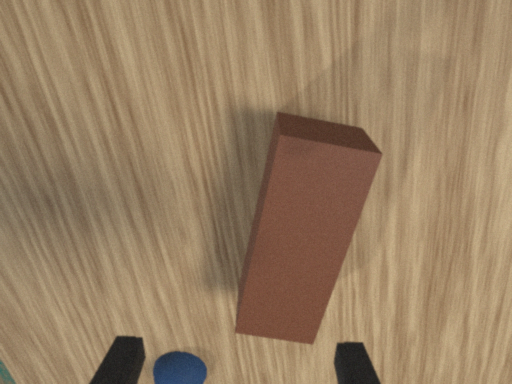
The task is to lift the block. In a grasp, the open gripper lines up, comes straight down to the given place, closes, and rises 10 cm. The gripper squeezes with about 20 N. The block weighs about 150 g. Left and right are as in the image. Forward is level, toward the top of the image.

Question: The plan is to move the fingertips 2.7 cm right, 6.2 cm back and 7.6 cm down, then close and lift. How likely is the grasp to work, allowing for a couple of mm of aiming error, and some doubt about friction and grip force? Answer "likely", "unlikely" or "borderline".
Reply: unlikely

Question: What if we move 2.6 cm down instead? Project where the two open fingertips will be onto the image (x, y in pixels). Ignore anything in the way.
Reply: [162, 292] and [323, 296]

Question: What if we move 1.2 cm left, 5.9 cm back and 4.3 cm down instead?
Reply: [158, 360] and [284, 363]

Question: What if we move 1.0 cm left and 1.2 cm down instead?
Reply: [125, 320] and [300, 324]
